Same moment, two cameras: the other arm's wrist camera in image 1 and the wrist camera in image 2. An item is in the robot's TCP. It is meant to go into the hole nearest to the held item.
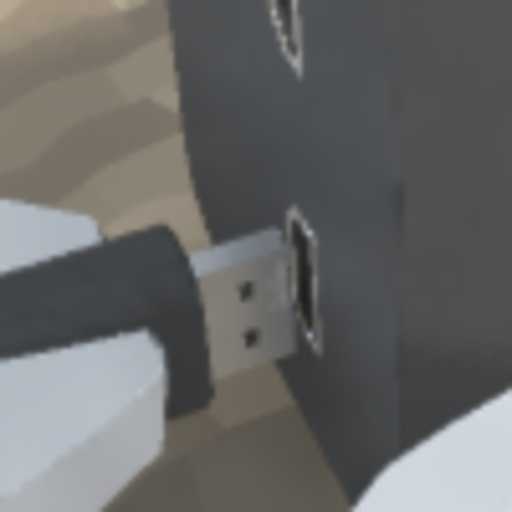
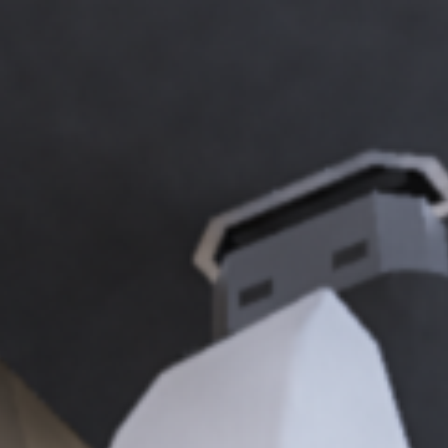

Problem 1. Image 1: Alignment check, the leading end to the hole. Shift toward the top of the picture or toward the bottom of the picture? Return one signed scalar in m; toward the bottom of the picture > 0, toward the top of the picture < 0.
-0.0001
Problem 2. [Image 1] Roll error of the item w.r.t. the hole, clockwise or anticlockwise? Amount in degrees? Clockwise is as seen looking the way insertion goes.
0.0°
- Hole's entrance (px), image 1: (303, 276)
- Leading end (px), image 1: (283, 284)
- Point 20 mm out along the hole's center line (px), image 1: (96, 344)
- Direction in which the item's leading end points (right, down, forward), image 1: [0.92, -0.31, 0.25]
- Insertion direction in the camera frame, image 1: [0.92, -0.31, 0.24]
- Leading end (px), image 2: (318, 244)
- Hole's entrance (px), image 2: (318, 220)
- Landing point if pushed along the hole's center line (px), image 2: (317, 220)
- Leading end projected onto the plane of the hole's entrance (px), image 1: (303, 277)
